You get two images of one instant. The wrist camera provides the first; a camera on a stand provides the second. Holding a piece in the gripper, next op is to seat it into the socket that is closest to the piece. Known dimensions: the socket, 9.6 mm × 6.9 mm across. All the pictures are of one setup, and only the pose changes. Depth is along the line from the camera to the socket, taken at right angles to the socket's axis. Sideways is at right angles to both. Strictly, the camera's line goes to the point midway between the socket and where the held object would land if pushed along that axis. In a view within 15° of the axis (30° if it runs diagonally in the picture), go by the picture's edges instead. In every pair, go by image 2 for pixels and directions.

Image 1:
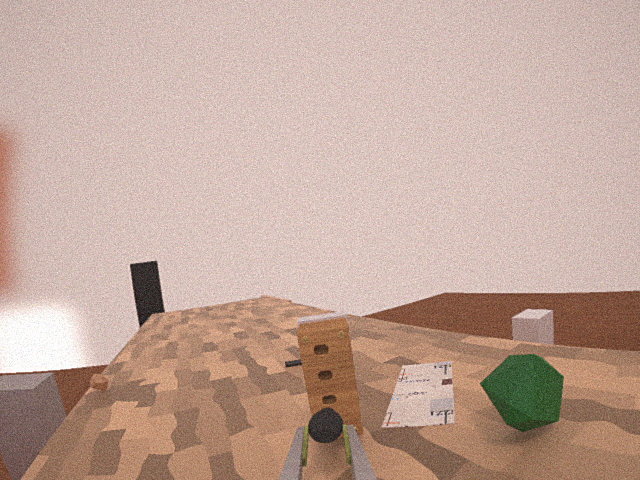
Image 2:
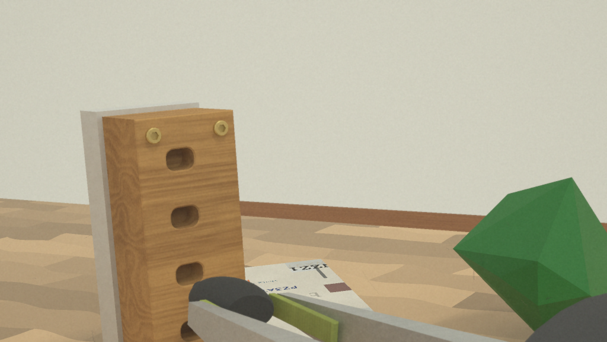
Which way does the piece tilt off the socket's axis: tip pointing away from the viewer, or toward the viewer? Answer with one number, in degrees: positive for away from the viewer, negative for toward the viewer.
+4

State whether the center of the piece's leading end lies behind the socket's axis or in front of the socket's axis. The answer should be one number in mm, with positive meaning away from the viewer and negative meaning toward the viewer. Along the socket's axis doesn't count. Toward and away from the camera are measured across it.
0
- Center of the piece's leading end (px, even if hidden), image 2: x=199, y=288

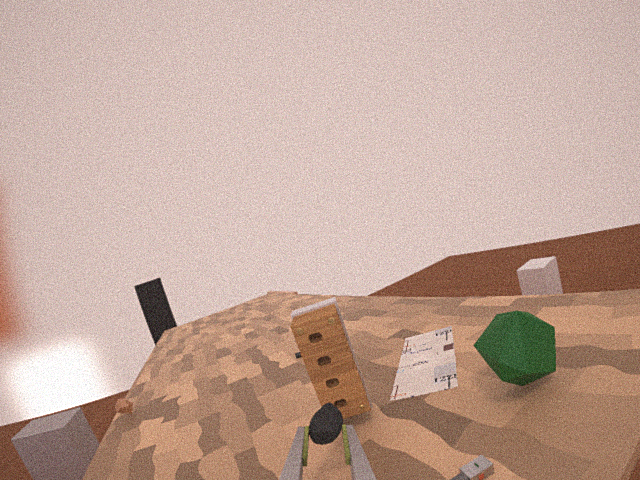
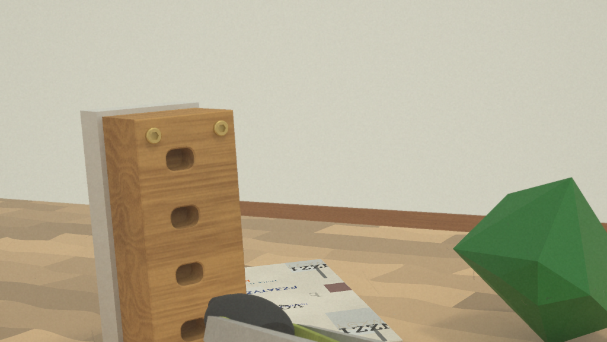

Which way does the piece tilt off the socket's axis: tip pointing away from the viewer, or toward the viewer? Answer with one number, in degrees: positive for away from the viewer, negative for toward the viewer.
+4

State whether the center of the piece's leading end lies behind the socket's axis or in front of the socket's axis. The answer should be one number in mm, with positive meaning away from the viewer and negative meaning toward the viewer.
-2
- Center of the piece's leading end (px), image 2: x=216, y=301
